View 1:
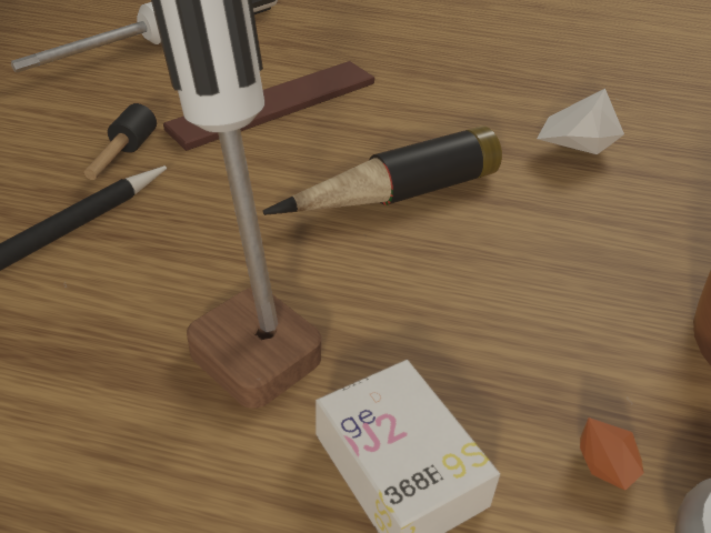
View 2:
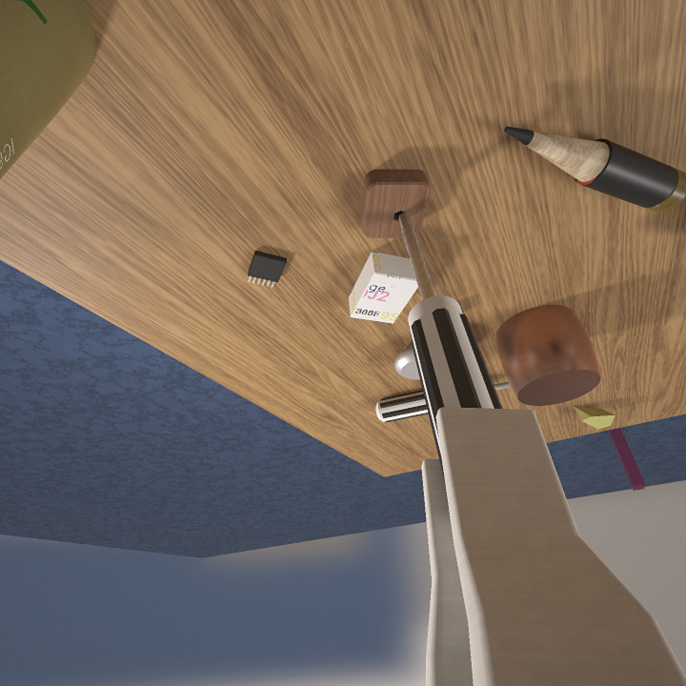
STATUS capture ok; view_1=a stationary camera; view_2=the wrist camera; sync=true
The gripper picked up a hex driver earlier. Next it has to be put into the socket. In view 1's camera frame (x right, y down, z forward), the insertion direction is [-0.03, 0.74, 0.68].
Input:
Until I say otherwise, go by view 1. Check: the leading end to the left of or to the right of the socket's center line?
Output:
right

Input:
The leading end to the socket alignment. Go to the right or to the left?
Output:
left

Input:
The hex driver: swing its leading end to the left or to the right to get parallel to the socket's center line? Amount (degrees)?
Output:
5.9° left

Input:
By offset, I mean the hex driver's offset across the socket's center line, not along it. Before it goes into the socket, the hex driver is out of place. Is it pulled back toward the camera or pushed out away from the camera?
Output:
Pushed out

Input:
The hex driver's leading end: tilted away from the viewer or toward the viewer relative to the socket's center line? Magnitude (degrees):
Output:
7.6° toward
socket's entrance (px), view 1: (265,331)
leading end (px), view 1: (269,327)
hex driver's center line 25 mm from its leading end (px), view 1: (253,251)
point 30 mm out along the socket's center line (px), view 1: (259,247)
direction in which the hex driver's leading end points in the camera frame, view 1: [0.09, 0.81, 0.58]
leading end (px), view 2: (403,216)
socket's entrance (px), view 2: (400,216)
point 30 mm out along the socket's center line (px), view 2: (410,266)
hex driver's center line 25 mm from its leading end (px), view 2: (413,249)
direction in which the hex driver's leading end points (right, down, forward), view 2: [-0.07, -0.73, 0.68]
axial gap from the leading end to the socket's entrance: 0.5 mm
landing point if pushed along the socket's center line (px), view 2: (403,216)
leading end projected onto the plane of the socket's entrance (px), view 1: (269,328)

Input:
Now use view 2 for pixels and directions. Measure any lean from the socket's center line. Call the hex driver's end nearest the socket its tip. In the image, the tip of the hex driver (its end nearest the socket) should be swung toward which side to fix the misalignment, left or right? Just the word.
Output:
right

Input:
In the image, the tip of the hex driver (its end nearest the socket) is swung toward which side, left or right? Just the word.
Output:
left
